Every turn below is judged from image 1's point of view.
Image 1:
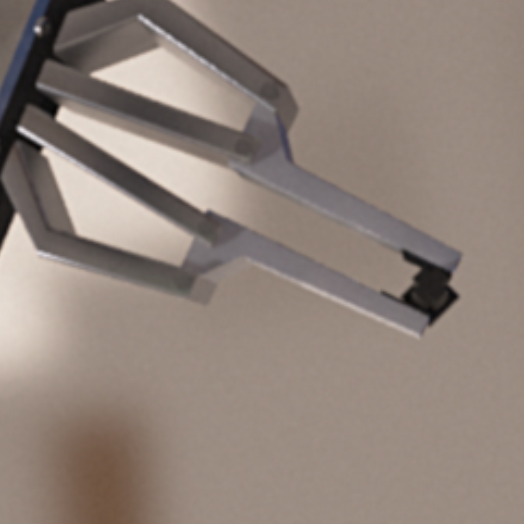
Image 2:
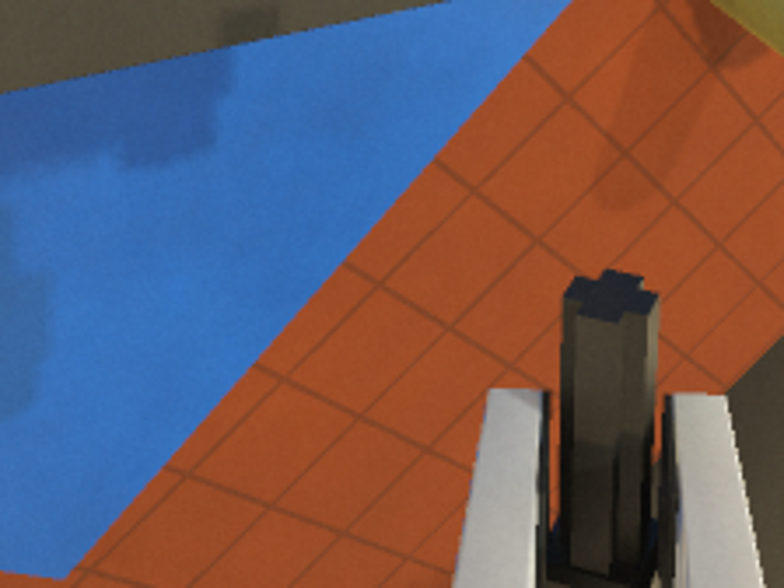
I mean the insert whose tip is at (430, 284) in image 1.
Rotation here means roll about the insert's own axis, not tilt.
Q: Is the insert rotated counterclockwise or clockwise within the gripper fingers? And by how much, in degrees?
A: Clockwise, 19°

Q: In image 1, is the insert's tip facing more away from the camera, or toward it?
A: Toward

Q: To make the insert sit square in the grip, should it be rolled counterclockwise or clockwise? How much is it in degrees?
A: Counterclockwise, 19°

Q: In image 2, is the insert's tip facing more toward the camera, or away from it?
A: Toward
